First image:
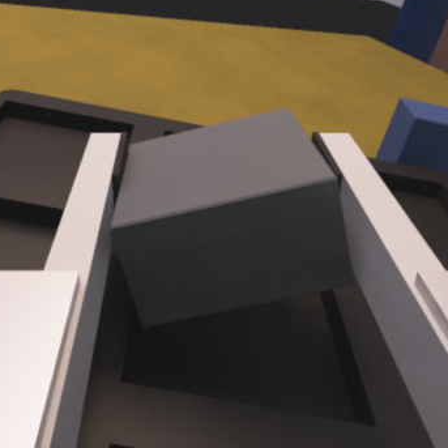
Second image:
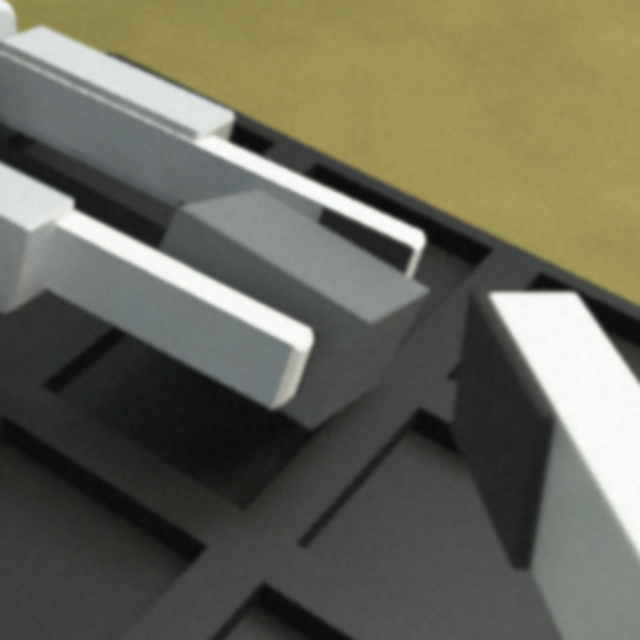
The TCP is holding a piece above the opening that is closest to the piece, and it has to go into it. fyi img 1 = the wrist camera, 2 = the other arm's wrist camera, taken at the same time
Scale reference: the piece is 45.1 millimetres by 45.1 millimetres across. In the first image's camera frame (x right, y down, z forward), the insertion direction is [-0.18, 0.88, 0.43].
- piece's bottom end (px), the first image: (235, 248)
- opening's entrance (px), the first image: (241, 307)
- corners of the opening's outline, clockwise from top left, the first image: (147, 224), (322, 257), (376, 426), (120, 382)
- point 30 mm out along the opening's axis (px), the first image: (273, 208)
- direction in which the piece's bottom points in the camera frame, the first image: [0.25, 0.91, 0.34]
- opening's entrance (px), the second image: (208, 382)
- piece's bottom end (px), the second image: (255, 351)
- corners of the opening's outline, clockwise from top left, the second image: (40, 385), (178, 273), (370, 379), (243, 511)
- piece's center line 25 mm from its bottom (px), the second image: (309, 251)
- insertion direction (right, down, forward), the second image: [-0.09, 0.76, 0.65]
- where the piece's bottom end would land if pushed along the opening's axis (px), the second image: (246, 390)
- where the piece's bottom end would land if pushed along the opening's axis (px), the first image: (225, 283)
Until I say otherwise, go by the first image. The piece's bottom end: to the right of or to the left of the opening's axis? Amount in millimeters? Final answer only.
left, 5.6 mm
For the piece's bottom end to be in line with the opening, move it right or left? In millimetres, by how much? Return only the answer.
right, 5.6 mm
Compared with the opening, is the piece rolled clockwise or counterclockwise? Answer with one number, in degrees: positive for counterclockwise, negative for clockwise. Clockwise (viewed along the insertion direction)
3
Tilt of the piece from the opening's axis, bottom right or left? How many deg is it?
right, 25 degrees
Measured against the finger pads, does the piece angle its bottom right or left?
right
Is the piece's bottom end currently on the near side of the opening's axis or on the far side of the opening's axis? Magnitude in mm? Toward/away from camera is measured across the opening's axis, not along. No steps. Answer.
far side, 6.4 mm
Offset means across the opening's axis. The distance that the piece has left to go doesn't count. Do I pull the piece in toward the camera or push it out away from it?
Pull it in toward the camera, 6.4 mm.
